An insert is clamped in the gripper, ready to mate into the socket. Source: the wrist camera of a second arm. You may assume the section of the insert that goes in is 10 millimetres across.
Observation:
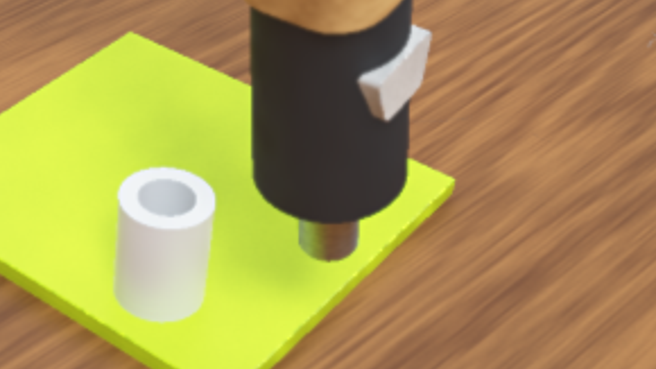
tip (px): [328, 241]
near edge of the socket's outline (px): [162, 216]
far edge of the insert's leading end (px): [329, 220]
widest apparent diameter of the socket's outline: 61 px
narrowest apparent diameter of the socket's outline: 38 px
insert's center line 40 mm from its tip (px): [329, 61]
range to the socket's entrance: 24.3 cm
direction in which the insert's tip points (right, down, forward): [0.17, 0.73, 0.66]
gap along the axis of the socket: 1.4 mm
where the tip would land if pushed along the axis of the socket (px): [327, 247]
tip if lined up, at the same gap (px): [167, 191]
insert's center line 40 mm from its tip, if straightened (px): [365, 42]

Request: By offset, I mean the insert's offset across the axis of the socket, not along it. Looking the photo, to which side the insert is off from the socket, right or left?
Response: Right

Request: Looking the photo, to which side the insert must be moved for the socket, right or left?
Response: Left

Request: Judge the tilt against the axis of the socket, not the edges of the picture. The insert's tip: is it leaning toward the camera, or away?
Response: away

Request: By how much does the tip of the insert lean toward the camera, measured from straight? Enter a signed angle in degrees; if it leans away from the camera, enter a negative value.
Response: -7.8°

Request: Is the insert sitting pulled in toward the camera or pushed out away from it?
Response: Pulled in toward the camera, 7.1 mm.

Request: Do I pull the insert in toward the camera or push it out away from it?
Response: Push it out away from the camera, 7.1 mm.
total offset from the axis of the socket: 29.2 mm
